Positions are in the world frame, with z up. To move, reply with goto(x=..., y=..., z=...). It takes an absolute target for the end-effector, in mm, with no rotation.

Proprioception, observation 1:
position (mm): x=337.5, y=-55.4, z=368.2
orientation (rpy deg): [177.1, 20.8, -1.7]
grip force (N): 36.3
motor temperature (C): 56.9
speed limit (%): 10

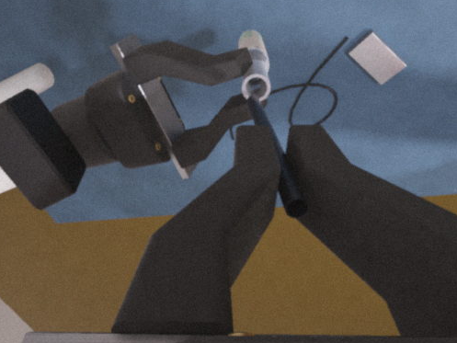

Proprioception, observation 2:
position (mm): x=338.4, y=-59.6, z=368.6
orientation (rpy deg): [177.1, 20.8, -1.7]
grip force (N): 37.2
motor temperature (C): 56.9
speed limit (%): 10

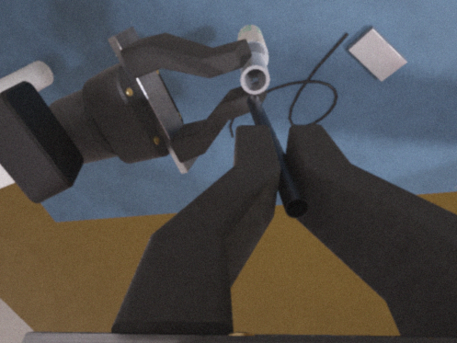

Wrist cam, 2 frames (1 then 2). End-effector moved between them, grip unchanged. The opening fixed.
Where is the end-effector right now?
x=338.4, y=-59.6, z=368.6

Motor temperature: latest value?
56.9 C
